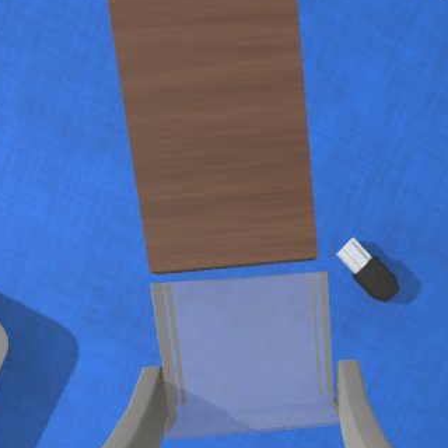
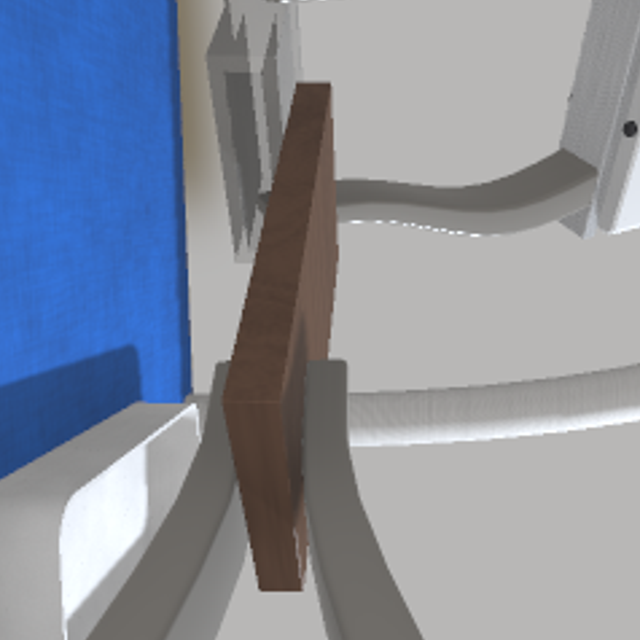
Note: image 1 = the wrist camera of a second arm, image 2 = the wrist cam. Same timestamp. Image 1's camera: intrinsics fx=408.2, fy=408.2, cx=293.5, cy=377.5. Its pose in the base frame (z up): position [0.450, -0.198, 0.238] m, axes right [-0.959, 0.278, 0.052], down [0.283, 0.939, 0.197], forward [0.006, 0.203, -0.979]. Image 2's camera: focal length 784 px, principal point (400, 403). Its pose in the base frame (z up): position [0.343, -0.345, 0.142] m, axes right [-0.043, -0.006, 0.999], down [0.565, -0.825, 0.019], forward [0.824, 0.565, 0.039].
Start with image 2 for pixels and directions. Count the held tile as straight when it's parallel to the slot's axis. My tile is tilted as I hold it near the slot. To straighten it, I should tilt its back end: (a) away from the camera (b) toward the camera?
b
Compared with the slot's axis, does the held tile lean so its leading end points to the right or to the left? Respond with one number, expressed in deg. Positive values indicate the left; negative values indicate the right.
-2
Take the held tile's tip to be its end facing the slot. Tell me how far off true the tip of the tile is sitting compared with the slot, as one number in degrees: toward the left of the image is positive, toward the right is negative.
-2°
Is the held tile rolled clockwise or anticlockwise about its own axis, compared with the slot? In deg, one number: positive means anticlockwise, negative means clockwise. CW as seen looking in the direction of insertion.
0
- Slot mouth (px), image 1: (241, 277)
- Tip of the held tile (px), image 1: (235, 266)
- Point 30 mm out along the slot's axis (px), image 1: (230, 165)
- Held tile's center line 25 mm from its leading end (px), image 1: (223, 160)
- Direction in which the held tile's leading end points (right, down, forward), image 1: [0.09, 0.98, 0.18]
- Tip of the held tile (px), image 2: (319, 176)
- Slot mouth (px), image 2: (254, 169)
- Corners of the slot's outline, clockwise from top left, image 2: (224, 72), (261, 72), (279, 251), (248, 251)
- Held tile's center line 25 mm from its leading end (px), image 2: (309, 240)
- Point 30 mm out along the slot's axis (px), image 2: (238, 243)
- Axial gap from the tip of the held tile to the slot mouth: 3 mm
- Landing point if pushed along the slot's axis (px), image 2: (319, 170)
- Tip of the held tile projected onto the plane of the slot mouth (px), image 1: (236, 276)
